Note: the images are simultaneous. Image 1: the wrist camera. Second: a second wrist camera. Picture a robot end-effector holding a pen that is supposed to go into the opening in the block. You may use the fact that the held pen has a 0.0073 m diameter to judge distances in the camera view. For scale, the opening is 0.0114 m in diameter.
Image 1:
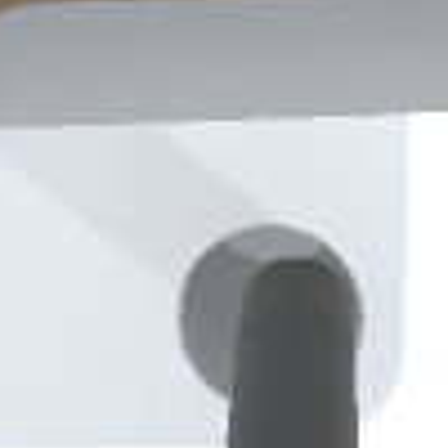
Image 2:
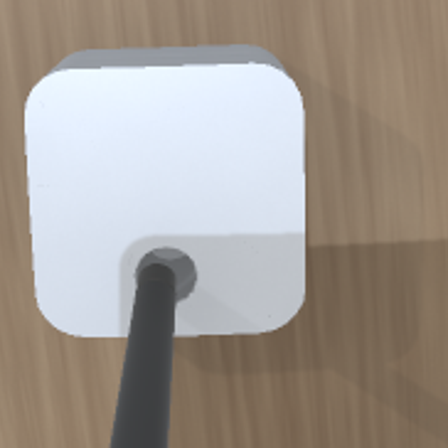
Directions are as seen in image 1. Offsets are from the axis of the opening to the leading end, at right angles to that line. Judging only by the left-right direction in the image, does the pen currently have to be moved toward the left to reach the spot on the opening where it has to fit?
Yes
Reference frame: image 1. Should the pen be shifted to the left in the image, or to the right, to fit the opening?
It should be shifted to the left.
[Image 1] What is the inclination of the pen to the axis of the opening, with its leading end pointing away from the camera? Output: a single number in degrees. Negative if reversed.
-0.2
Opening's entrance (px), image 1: (269, 319)
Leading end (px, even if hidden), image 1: (296, 309)
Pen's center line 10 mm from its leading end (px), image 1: (294, 372)
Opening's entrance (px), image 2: (166, 276)
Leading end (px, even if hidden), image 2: (157, 279)
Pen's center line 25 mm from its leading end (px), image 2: (151, 330)
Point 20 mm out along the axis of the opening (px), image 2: (163, 315)
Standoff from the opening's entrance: 0.2 mm
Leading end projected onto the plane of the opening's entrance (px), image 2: (157, 279)
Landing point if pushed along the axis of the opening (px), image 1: (296, 308)
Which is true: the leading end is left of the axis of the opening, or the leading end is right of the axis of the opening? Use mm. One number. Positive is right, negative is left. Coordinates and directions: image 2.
-1.6
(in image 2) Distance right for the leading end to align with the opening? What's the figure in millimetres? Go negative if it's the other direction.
1.6
